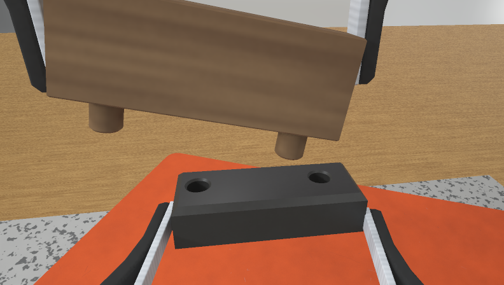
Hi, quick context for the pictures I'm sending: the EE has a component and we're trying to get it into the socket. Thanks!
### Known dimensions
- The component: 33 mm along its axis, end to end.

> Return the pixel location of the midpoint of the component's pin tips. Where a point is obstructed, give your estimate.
[200, 141]
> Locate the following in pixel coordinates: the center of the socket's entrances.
[260, 180]
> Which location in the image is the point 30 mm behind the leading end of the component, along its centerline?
[216, 20]
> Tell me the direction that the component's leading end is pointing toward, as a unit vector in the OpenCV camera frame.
[-0.19, 0.92, 0.34]
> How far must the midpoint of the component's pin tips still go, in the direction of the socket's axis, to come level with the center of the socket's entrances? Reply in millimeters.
31.3 mm
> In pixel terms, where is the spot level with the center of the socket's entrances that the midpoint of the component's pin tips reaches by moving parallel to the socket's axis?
[208, 238]
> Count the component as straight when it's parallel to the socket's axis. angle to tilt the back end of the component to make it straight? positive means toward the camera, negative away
+2.5°
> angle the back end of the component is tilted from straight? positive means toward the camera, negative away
-2.5°
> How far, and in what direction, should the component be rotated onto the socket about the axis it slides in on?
4.6 degrees counterclockwise
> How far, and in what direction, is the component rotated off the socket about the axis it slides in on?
4.6 degrees clockwise
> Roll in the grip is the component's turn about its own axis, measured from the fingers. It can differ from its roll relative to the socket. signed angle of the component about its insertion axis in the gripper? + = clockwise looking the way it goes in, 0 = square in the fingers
+3.2°
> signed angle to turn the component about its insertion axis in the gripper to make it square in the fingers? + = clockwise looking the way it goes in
-3.2°
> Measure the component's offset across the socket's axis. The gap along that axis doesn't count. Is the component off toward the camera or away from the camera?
toward the camera
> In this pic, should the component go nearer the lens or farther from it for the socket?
Farther
